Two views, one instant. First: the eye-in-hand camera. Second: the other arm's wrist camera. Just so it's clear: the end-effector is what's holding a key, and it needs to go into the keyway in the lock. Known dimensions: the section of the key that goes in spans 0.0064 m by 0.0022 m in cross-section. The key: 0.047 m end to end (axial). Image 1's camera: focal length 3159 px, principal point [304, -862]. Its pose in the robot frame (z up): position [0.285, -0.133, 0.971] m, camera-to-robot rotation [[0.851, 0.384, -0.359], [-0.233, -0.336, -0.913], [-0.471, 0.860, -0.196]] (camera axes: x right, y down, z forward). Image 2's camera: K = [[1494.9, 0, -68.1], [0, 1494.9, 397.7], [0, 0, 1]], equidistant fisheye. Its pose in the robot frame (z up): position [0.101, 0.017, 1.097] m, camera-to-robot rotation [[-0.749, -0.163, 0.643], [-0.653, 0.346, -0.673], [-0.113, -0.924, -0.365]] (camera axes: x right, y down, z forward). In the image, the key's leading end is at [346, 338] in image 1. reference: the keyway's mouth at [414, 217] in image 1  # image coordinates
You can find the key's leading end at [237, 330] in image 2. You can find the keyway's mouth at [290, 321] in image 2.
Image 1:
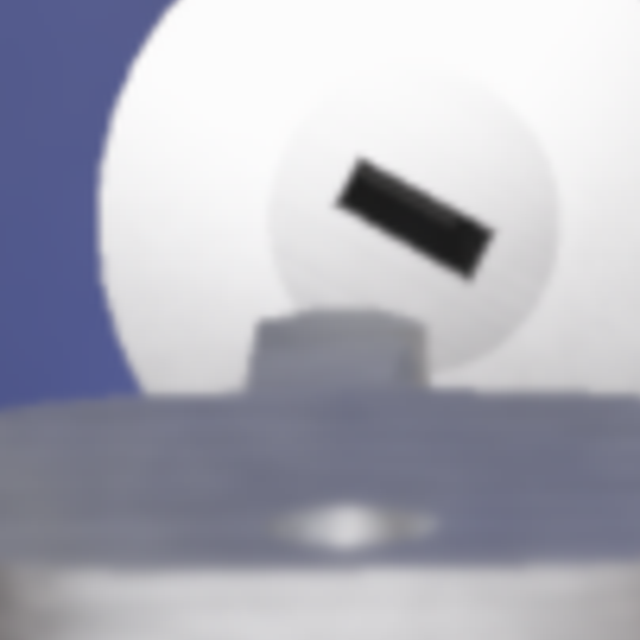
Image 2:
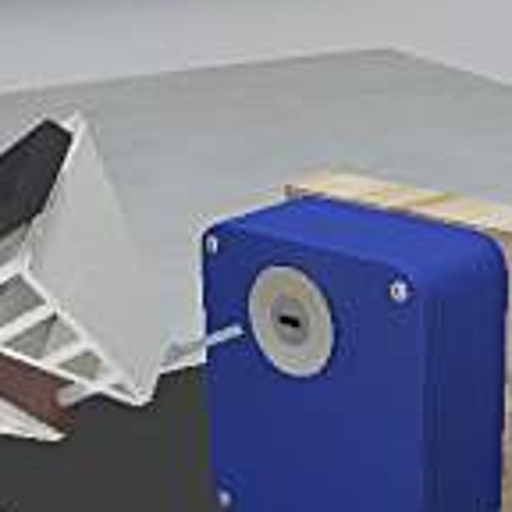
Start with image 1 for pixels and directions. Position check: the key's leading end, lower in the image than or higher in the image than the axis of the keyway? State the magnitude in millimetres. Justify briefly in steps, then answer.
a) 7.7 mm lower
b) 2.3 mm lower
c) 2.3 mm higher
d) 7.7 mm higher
Tip at [346, 338], keyway at [414, 217]
Gap along the axis ≈ 18.5 mm
Pushed straight in, it lands at [345, 275]
Its miss has a component of 58.3 px down in the image
Scale that way ≈ 25.22 px/mm
Offset = 58.3 / 25.22 = 2.3 mm
So: b
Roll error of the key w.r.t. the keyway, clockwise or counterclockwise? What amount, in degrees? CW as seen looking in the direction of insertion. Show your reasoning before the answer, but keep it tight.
Across its tip, its midline runs from [319, 339] to [372, 338]
Matched to the keyway, that would run from [323, 325] to [369, 352]
So it's rolled about 29° counterclockwise
So: Counterclockwise, 29°
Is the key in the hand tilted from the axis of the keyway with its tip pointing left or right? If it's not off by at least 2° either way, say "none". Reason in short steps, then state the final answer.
Tip at [346, 338]
30 mm back along its center line: [349, 497]
If it were straight, that would be at [349, 497]
The difference has a component of 0.0 px right
At about 37.39 px/mm, that's 0.0 / 37.39 = 0.0 mm
Its back end leans asin(0.0 / 30) = 0° that way
So: none
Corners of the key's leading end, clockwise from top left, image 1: [319, 307], [372, 306], [373, 370], [320, 371]
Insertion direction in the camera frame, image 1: [0.01, 0.23, 0.97]
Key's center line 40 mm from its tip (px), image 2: [100, 382]
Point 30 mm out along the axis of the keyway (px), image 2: [196, 357]
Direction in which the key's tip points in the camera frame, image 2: [0.82, -0.29, 0.49]
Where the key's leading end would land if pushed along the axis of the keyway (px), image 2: [294, 308]
